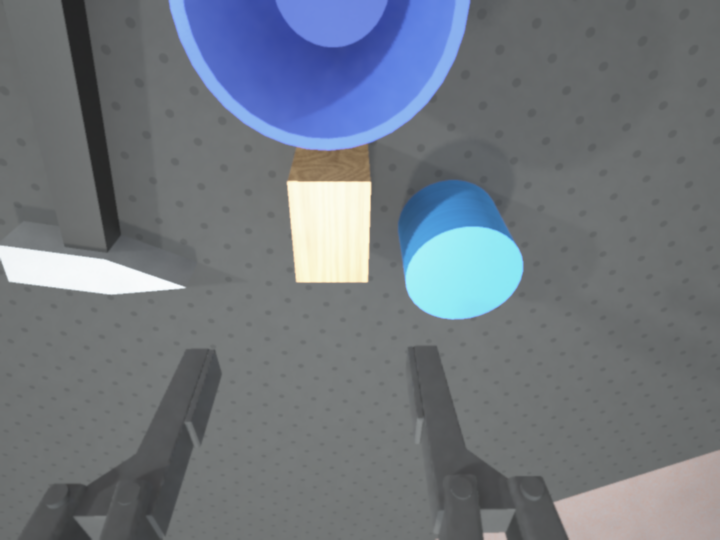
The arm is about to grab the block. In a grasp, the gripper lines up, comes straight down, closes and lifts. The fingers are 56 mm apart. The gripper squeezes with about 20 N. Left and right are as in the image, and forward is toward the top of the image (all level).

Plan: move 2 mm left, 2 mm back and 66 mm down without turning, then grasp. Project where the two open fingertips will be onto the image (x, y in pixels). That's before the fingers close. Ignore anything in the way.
(252, 244) and (386, 243)

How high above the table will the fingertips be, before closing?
54 mm

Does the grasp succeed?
No.
